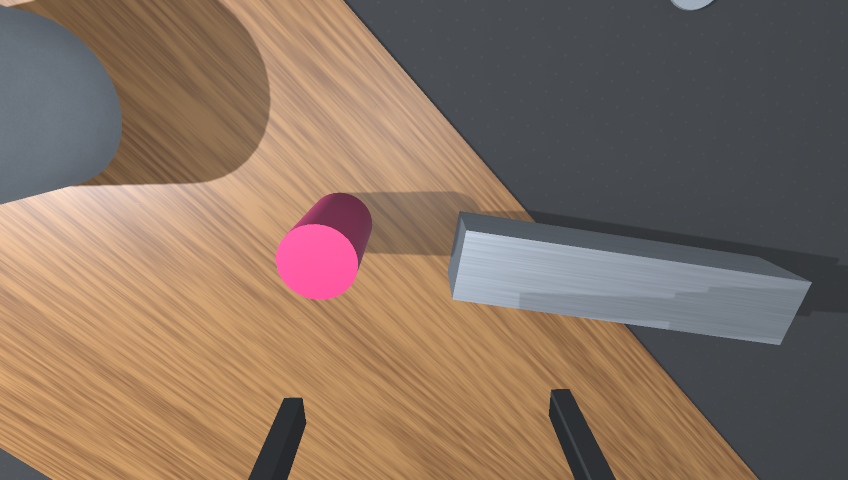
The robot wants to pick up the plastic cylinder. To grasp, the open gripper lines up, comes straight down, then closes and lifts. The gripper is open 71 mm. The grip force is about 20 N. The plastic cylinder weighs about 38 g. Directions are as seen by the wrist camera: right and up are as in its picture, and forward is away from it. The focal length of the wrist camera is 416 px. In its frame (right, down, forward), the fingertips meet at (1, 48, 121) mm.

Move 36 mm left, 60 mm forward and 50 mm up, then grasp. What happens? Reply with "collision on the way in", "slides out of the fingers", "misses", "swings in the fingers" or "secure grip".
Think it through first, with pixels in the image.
Open fingertips: (262, 237) and (425, 232)
Their height above the table: 31 mm
Way in: clear.
The fingers overlap it by 22 mm from their tips.
Width at the pads: 31 mm
Once gripped, the pads press on it head-on.
Weight: about 38 g
Center of mass: (330, 240), 4 mm horizontally from the middle of where it's gripped
The pads can hold that.
Answer: secure grip

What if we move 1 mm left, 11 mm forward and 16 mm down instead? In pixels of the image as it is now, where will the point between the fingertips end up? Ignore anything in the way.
(425, 442)

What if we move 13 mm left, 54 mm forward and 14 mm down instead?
(395, 386)

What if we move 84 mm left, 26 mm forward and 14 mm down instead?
(189, 416)

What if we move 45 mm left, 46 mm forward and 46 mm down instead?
(314, 473)

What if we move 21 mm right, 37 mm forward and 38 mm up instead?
(483, 267)

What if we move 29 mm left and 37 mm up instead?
(326, 279)

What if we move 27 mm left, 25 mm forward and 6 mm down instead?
(350, 394)
